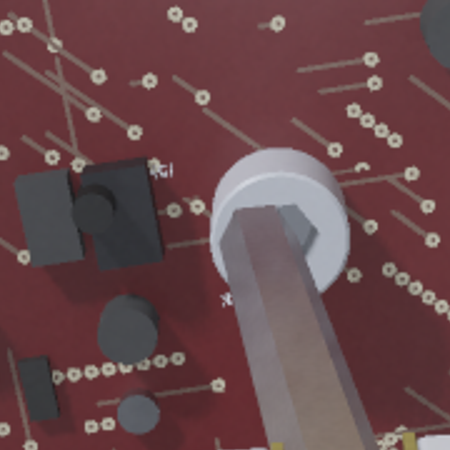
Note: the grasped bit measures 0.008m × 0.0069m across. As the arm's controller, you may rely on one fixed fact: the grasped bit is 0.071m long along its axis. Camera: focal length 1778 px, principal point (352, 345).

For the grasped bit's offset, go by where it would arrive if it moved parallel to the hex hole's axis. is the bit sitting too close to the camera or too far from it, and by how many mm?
too close to the camera, 2.3 mm

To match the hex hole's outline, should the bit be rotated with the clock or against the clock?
against

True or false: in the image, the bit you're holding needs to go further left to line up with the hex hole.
False

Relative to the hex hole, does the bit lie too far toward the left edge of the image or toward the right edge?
It lies too far toward the left edge.

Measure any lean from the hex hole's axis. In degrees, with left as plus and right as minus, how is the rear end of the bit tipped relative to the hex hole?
-5°

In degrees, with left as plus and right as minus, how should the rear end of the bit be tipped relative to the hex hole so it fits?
+5°

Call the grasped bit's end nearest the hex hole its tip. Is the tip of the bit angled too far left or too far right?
Too far left
